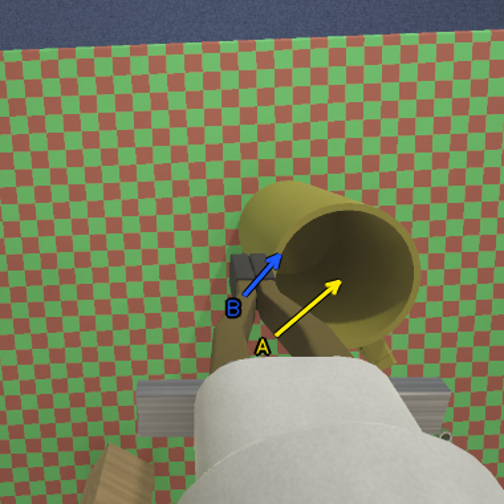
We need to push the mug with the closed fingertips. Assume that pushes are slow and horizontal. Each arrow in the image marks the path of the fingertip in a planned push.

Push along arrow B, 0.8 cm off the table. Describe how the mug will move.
It slides along with almost no turn.
